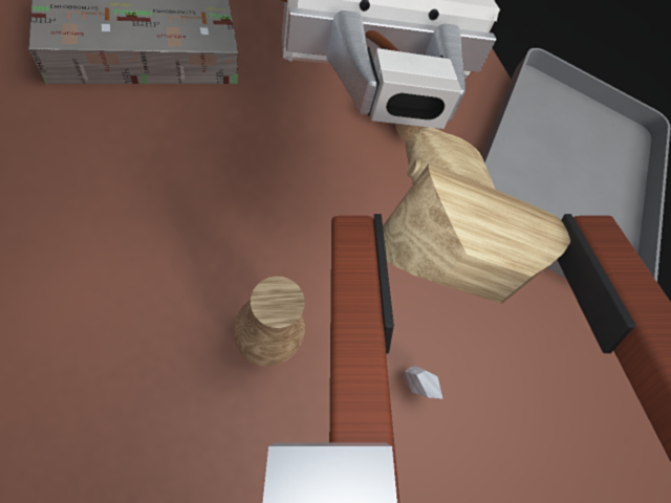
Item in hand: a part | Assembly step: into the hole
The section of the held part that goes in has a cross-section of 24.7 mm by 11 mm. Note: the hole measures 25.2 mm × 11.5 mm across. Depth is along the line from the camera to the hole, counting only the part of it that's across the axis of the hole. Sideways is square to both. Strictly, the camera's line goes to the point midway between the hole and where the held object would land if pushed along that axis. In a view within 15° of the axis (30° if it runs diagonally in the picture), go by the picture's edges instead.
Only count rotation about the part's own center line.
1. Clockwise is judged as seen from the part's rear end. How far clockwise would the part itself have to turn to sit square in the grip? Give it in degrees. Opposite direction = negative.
-24.6
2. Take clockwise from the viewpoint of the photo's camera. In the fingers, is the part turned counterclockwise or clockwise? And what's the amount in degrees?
24.6° clockwise
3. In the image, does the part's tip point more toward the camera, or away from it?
Away
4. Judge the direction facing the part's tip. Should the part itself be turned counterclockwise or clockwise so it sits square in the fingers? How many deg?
24.6° clockwise
